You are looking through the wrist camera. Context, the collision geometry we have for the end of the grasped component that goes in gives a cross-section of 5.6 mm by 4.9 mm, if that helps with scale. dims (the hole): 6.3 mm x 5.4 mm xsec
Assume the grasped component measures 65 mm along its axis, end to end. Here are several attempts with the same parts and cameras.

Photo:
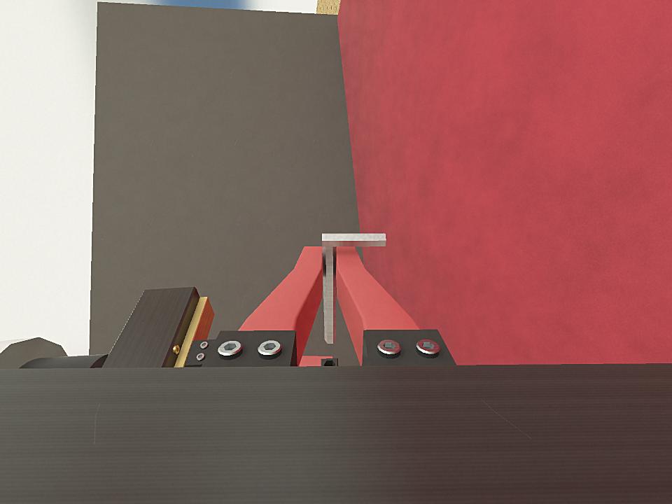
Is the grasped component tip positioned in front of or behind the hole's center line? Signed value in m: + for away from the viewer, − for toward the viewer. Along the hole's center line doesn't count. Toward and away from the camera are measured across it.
0.0009

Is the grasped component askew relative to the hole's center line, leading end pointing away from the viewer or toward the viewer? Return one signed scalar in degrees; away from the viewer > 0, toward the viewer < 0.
-0.9
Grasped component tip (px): [330, 339]
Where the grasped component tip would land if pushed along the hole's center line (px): [331, 363]
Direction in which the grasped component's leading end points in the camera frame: [0.00, 0.79, 0.62]

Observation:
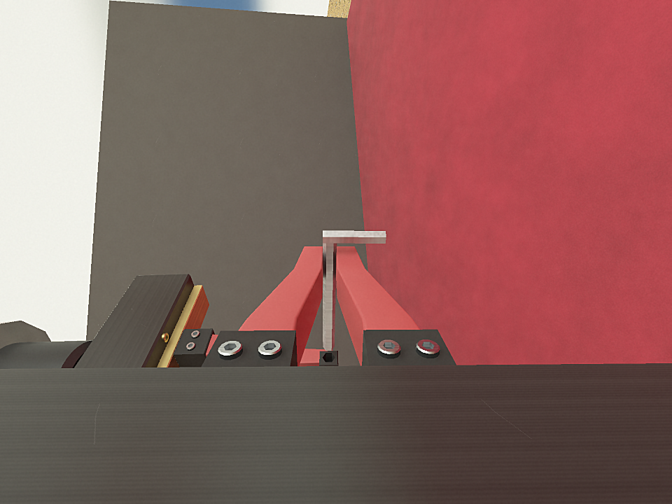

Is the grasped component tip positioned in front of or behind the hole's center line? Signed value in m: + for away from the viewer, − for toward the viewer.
0.0017

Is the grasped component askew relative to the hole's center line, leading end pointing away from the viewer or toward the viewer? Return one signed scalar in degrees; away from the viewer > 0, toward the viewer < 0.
-5.5
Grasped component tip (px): [328, 347]
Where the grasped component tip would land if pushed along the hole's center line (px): [328, 354]
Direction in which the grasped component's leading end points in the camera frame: [-0.02, 0.85, 0.53]

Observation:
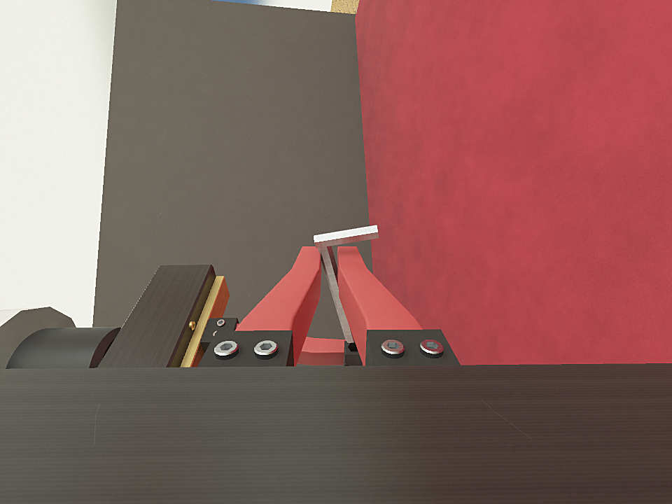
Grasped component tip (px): [350, 339]
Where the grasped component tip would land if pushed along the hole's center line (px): [350, 346]
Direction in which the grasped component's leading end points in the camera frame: [0.21, 0.78, 0.60]

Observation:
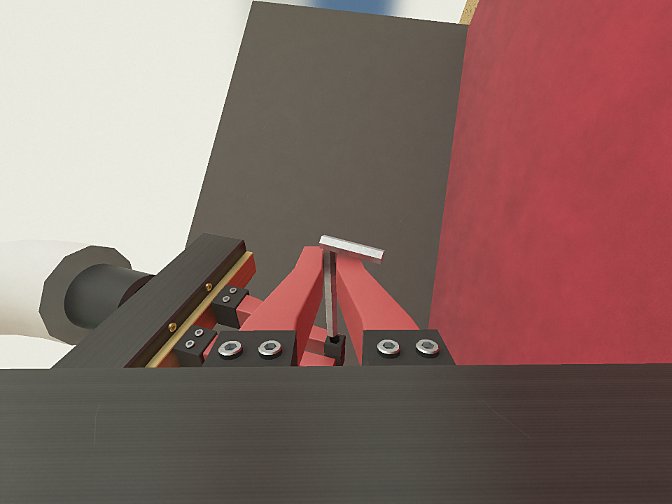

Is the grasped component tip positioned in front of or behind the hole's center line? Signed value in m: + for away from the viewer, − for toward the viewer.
0.0001

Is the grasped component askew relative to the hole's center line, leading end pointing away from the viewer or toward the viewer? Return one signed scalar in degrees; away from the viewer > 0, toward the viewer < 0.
6.3
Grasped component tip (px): [332, 333]
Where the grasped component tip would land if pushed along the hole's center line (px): [332, 339]
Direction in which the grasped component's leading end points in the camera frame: [0.01, 0.73, 0.69]
